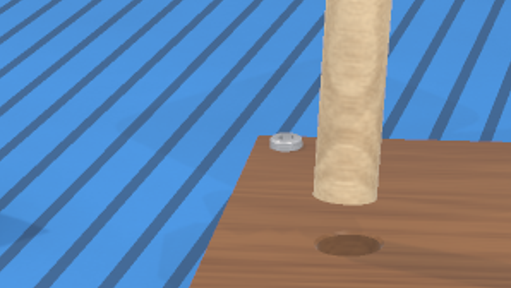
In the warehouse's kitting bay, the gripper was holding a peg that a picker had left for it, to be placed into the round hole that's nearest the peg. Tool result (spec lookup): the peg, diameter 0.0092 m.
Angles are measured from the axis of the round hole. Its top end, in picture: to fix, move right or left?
left

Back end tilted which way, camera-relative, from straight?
Away from the camera.

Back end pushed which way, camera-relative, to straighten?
Toward the camera.
